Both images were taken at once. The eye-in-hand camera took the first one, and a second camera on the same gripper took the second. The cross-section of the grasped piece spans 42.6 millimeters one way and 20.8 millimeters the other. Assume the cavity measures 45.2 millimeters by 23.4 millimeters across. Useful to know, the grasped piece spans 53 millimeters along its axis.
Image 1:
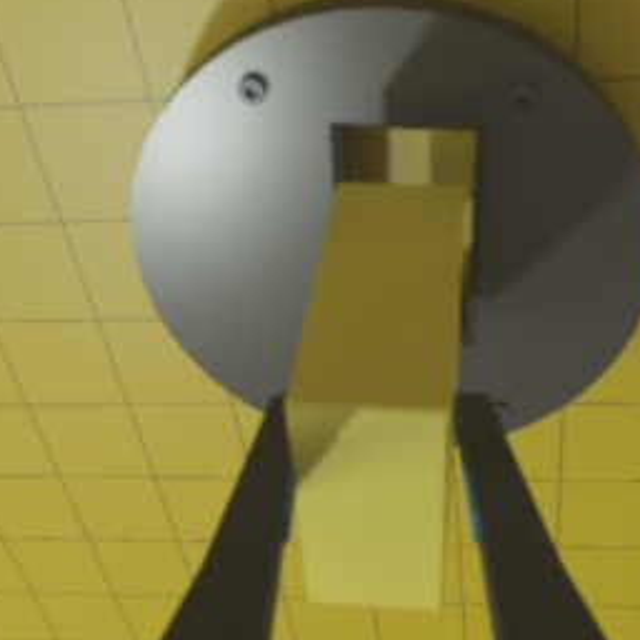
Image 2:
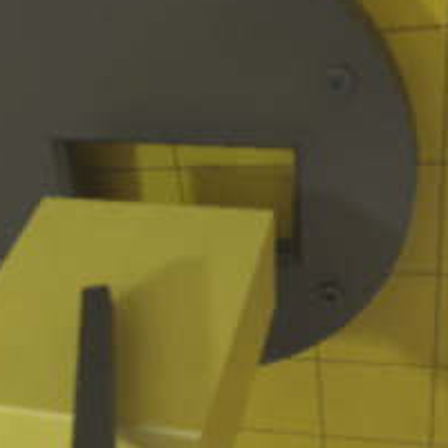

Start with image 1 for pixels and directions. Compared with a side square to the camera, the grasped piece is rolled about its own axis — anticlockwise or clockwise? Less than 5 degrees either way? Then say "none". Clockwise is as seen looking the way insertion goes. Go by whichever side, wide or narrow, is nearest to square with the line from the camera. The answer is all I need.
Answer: Anticlockwise
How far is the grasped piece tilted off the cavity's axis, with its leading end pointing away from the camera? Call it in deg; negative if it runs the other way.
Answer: 0
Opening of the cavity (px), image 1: (408,243)
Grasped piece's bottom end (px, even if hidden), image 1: (402,287)
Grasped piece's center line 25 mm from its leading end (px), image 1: (389,382)
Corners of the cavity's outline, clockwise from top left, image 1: (341,133), (475,136), (466,338), (352,333)
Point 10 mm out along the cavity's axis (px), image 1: (404,274)
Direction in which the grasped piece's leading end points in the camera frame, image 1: [0.10, -0.68, 0.72]
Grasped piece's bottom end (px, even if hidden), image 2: (160,249)
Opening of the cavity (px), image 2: (176,203)
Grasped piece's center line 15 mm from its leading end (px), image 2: (138,300)
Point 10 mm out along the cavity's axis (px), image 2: (163,232)
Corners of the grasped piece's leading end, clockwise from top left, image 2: (48,198), (271,211), (273,301), (66,282)
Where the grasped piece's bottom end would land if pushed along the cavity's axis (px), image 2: (181,204)
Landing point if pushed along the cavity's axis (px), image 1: (408,239)
